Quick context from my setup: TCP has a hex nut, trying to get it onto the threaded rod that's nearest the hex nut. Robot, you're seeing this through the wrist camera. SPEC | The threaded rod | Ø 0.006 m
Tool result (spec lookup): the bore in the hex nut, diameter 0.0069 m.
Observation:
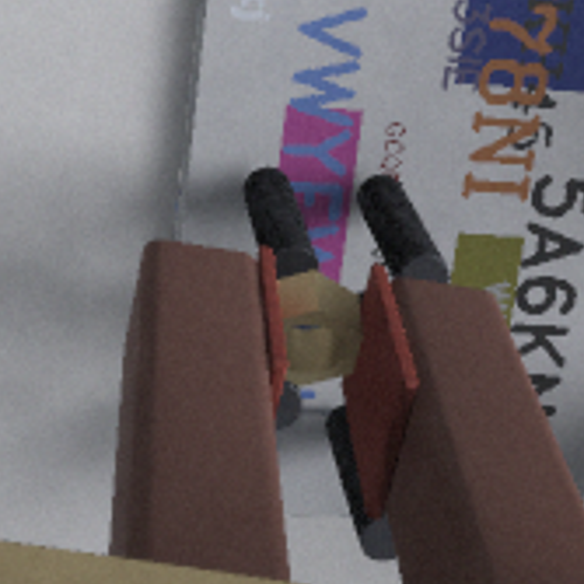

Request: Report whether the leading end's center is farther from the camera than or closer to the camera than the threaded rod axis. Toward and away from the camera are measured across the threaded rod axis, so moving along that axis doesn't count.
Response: Farther

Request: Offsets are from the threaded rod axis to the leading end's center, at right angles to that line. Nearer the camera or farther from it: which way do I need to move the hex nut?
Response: Nearer the camera.

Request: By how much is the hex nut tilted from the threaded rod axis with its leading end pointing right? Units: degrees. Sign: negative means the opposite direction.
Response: 11

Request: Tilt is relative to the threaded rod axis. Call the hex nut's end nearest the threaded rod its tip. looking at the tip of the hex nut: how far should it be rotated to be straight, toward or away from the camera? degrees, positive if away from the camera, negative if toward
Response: +15°

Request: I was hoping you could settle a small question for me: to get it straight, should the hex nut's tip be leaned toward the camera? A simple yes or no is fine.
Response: No

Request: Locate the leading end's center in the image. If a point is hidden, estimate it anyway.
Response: (305, 306)

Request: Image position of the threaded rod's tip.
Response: (293, 273)

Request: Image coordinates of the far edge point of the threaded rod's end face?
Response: (301, 297)

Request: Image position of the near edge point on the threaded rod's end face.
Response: (285, 249)

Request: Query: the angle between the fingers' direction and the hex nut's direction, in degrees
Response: 13

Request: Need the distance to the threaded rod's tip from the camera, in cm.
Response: 12.6 cm

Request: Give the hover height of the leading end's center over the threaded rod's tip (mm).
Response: 5

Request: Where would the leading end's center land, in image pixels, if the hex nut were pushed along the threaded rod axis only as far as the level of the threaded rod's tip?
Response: (297, 279)
